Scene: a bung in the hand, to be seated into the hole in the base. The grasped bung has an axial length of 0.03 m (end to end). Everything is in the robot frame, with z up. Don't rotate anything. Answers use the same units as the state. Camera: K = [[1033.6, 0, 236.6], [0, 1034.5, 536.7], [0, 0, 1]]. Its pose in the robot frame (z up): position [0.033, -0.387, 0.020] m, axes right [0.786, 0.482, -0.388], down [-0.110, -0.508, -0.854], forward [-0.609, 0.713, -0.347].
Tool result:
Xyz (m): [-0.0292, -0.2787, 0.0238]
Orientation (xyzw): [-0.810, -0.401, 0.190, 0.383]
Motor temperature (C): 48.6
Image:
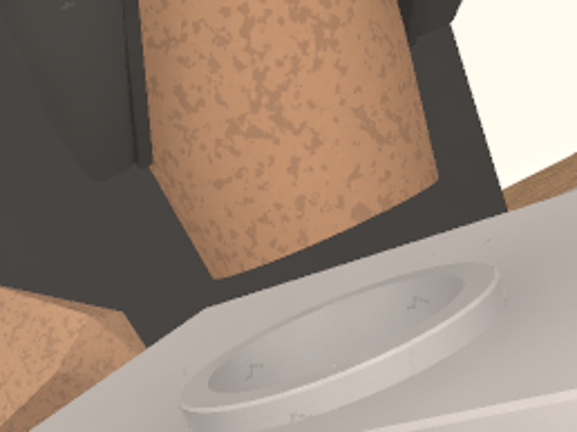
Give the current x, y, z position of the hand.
[-0.0292, -0.2787, 0.0238]
